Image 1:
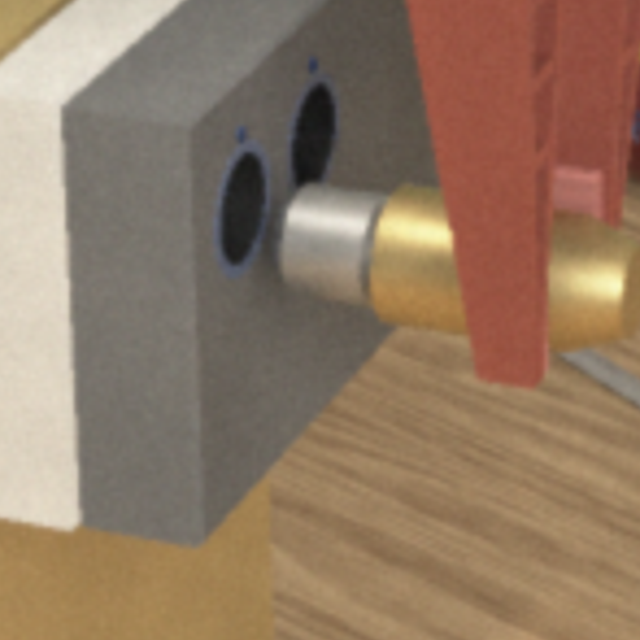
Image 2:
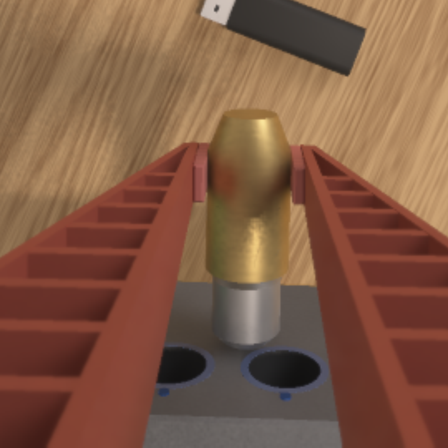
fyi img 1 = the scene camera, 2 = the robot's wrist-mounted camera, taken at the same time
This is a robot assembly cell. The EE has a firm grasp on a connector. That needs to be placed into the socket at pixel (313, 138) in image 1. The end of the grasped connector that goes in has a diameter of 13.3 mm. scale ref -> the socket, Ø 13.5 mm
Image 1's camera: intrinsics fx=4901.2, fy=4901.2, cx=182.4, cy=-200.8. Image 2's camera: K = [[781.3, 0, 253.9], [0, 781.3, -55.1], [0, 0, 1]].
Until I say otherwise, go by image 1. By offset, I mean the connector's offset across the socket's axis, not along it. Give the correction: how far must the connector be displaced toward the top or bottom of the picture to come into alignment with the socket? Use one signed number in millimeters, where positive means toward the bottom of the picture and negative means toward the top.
-12.0 mm

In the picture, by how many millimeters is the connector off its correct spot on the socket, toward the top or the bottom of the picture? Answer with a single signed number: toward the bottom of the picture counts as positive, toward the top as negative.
+12.0 mm

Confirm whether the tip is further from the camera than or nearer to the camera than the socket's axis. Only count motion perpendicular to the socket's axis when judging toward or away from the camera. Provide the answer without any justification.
Nearer

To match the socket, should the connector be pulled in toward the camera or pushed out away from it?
Pushed out

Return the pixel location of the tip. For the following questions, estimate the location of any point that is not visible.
(287, 236)

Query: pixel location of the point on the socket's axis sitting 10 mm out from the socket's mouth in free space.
(390, 150)

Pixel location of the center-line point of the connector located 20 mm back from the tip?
(444, 261)

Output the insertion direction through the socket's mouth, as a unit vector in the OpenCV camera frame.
[-0.91, -0.11, 0.40]

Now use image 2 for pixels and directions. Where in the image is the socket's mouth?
(170, 364)

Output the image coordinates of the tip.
(245, 337)

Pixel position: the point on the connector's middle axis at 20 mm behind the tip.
(247, 234)

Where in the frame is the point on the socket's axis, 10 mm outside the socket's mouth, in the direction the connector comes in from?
(172, 310)

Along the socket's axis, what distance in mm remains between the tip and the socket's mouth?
2.3 mm

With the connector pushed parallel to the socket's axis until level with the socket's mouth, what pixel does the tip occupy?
(245, 349)

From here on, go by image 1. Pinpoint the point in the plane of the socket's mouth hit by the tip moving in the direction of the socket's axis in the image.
(269, 233)

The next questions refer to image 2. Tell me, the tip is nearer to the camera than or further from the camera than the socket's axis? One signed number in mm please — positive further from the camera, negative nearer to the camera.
+5.6

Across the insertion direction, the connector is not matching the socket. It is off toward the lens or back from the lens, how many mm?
Back from the lens, 5.6 mm.
